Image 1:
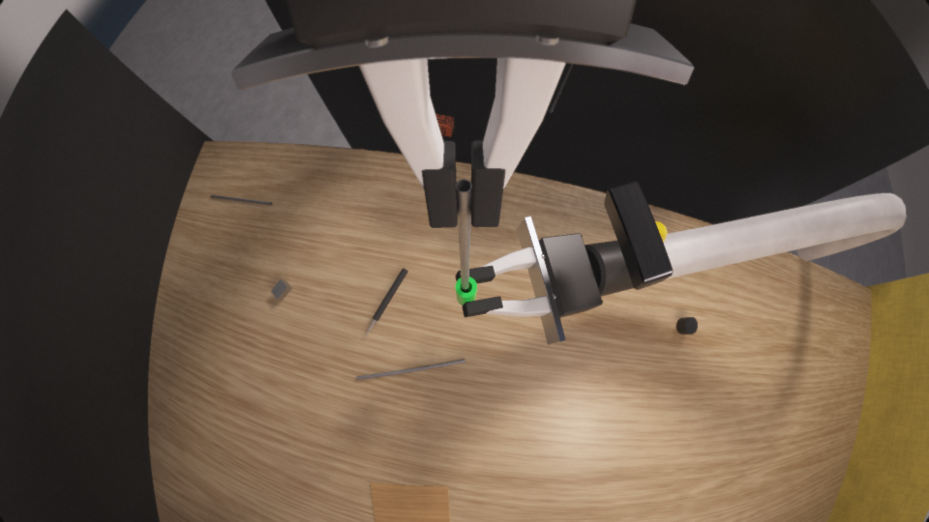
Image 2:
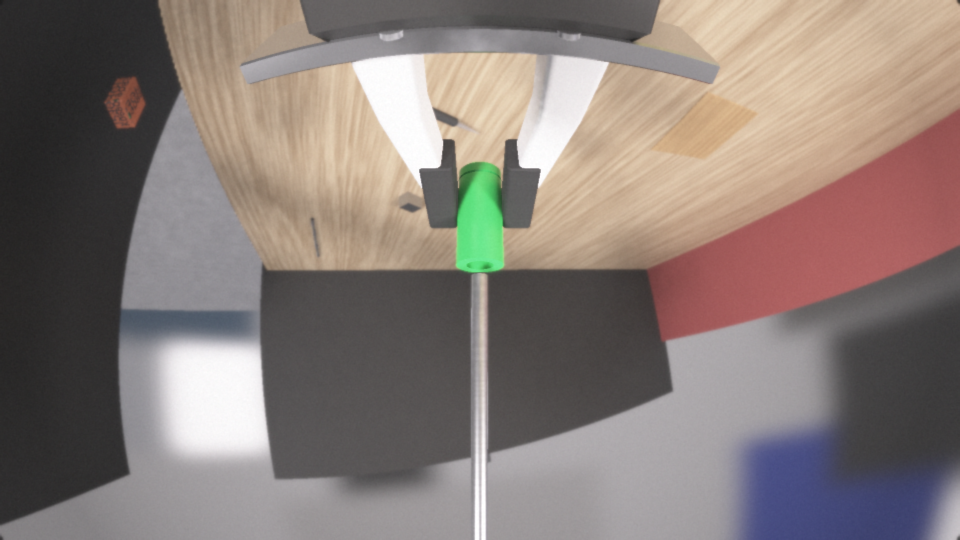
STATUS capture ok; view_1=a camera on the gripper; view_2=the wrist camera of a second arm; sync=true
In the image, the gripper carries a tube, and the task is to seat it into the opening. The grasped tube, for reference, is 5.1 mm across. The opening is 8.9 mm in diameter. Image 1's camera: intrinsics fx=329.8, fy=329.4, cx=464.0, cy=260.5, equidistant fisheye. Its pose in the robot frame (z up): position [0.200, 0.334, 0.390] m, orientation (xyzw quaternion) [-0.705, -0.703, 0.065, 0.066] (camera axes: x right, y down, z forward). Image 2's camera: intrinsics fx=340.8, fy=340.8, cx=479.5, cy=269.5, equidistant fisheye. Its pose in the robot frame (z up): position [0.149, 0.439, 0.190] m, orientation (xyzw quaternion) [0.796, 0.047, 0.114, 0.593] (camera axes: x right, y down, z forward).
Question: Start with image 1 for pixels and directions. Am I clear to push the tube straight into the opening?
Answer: Yes. It's lined up and straight, so slide it straight in.
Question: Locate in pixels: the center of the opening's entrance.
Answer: [466, 286]
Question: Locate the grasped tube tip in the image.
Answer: [465, 285]
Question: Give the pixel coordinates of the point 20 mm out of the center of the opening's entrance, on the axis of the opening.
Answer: [466, 279]
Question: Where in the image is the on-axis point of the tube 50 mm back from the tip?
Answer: [464, 264]
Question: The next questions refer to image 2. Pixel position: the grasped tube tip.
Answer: [479, 275]
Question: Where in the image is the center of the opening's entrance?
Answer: [479, 265]
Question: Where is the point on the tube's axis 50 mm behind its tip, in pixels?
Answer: [479, 433]
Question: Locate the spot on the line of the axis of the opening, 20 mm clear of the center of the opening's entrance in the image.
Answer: [479, 326]
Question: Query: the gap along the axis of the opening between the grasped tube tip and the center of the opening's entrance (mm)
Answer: 3.2 mm
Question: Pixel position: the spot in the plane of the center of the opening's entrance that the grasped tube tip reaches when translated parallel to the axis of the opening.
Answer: [479, 266]
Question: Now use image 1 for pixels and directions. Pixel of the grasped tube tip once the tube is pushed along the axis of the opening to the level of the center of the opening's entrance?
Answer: [465, 286]
